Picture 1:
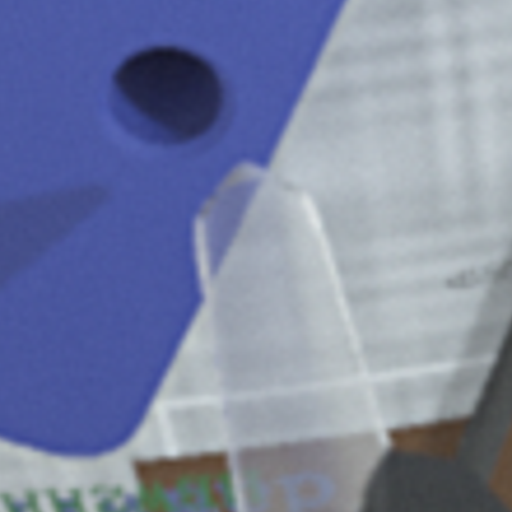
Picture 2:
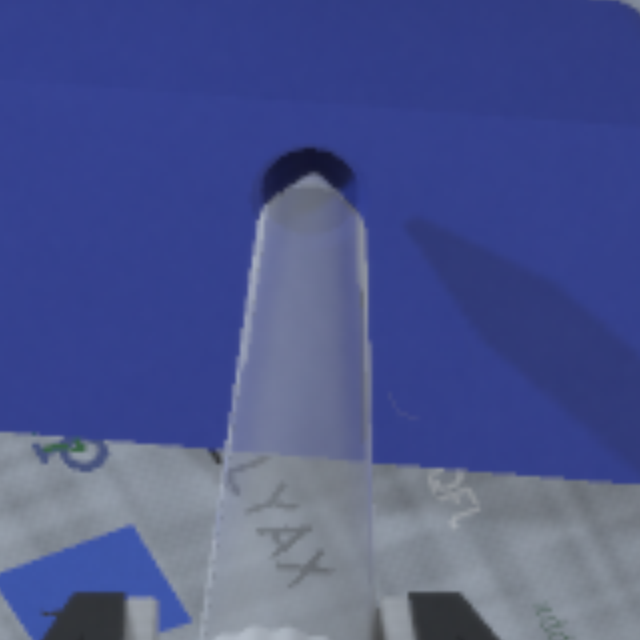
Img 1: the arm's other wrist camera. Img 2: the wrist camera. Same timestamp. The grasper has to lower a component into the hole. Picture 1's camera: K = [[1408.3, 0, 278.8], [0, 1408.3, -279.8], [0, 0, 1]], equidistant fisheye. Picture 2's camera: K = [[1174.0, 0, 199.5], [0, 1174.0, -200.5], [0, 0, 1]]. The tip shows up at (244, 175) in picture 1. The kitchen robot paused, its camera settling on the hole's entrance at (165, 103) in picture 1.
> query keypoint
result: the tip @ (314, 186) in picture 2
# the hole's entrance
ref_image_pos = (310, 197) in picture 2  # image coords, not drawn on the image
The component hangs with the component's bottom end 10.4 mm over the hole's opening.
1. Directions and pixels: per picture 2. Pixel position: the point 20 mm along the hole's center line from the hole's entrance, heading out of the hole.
(318, 305)

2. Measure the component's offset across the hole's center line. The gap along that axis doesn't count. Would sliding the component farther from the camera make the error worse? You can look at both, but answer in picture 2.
No

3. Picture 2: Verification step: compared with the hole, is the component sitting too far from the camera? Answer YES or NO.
NO

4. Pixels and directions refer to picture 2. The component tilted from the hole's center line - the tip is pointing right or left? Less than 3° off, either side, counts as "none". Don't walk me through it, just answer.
right

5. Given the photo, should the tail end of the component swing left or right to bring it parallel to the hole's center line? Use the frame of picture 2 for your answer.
right

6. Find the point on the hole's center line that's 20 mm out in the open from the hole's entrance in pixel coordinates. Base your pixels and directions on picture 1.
(160, 211)

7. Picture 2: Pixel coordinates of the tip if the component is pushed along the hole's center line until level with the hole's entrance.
(310, 137)

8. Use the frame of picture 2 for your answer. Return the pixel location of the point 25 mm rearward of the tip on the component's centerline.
(306, 323)

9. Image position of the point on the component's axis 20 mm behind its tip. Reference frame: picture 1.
(270, 289)

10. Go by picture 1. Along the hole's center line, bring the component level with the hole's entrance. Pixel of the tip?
(242, 122)

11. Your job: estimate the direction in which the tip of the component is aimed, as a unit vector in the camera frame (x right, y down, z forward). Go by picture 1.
[-0.13, -0.20, 0.97]

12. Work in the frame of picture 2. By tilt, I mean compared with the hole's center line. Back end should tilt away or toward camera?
away

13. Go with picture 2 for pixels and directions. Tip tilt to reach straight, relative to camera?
4° toward the camera.
